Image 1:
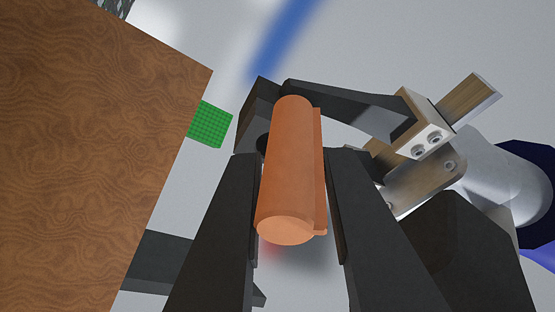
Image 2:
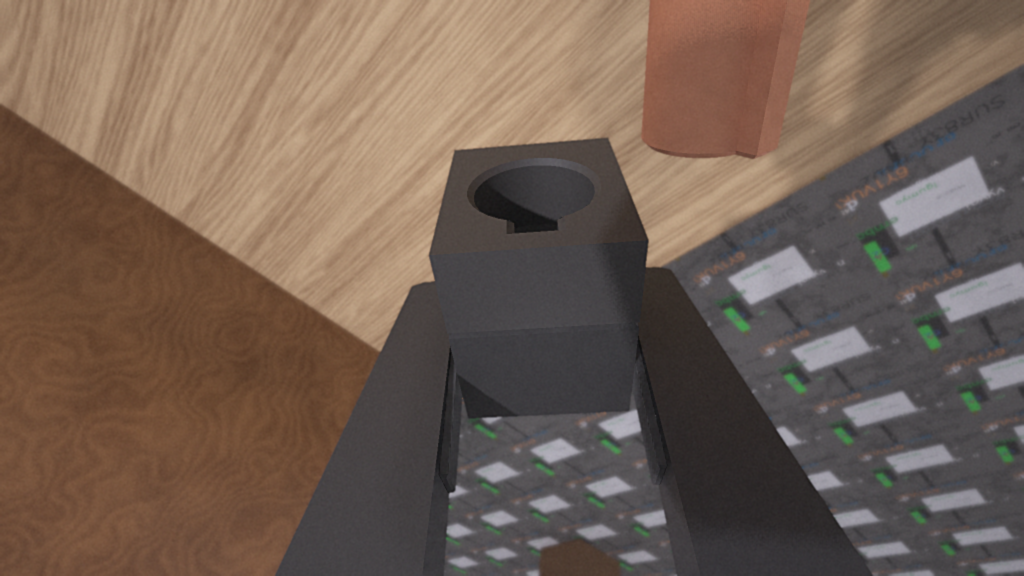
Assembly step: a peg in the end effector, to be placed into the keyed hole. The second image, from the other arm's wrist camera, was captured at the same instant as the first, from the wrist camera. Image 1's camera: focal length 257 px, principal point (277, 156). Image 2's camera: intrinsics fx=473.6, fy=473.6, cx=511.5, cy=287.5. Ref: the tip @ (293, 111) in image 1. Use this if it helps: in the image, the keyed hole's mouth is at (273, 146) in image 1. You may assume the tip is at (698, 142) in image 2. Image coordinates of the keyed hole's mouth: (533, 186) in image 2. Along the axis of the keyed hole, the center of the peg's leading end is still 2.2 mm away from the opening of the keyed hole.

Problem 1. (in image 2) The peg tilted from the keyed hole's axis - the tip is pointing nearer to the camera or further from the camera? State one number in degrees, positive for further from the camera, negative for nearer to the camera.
-6
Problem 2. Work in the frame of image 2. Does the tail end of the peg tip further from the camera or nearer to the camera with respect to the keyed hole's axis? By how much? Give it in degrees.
6° further
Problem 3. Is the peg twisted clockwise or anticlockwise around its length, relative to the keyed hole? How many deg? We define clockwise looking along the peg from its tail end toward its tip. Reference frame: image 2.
32° anticlockwise
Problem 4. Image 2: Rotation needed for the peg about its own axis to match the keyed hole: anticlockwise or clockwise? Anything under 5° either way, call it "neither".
Clockwise
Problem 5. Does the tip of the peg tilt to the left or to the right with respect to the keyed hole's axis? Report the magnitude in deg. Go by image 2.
1° right
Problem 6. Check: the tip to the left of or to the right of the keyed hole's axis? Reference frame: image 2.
Right
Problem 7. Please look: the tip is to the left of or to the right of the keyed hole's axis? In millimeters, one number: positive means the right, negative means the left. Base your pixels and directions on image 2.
16.1
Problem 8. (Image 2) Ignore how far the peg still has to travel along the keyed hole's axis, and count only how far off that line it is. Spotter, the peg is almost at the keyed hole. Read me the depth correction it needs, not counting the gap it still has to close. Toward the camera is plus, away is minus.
+5.6 mm
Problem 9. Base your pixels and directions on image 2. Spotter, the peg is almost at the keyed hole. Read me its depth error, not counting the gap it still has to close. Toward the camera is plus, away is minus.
-5.6 mm
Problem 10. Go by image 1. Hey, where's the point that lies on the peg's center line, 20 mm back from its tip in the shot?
(289, 160)
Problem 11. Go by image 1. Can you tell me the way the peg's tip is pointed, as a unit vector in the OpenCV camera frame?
[0.08, -0.69, 0.72]
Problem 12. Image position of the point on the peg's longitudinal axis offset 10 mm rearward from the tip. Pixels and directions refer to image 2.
(712, 30)
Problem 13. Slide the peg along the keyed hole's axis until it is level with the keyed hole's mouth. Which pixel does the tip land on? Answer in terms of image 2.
(694, 162)
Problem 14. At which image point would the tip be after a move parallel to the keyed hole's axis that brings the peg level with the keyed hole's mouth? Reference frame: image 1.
(292, 106)
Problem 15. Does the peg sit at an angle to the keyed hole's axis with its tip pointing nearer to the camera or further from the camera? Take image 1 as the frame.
Further
